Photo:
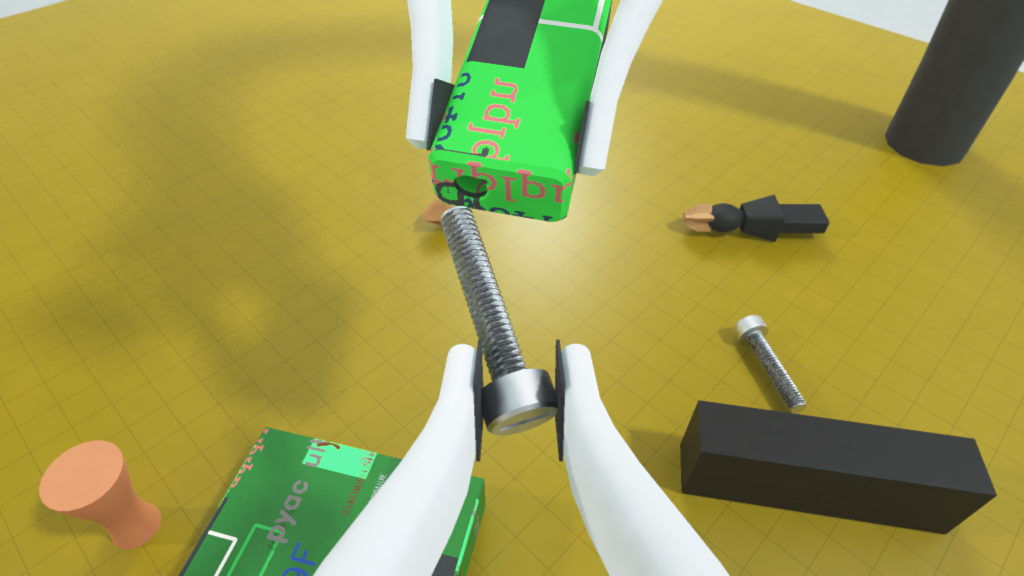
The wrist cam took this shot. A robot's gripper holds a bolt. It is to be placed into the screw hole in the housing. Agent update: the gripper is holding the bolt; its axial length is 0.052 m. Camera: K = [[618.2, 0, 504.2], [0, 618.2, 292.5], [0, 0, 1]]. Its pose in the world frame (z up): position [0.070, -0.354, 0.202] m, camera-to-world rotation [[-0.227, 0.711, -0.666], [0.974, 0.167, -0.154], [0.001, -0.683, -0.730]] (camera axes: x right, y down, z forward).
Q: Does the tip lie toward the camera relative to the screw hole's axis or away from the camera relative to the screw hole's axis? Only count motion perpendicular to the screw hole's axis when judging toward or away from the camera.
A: Toward
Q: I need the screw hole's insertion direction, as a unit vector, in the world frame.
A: [-0.97, 0.00, 0.24]
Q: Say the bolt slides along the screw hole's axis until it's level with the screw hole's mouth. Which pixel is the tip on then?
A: (466, 183)
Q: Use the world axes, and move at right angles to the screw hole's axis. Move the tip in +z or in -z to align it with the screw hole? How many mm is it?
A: -z, 2 mm
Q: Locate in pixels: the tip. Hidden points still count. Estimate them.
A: (456, 215)
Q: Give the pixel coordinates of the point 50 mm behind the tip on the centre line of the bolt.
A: (522, 414)
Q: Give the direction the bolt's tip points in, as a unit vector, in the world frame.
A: [-0.83, -0.50, 0.24]
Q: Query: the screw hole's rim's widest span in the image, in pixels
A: 35 px
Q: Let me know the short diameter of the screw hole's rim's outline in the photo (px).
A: 21 px
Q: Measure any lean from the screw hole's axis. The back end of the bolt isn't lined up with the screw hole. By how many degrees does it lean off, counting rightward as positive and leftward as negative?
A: +29°
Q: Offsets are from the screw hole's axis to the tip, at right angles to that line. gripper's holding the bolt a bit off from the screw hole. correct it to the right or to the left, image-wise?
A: to the right
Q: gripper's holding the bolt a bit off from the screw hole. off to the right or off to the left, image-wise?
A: to the left
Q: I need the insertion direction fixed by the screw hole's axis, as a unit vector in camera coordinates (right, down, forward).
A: [0.22, -0.85, 0.47]
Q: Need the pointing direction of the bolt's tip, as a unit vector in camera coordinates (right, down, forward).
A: [-0.30, -0.84, 0.45]
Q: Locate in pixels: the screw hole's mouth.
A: (470, 188)
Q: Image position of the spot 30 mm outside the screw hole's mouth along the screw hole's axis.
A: (436, 293)
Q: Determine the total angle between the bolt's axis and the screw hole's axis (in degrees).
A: 30 degrees
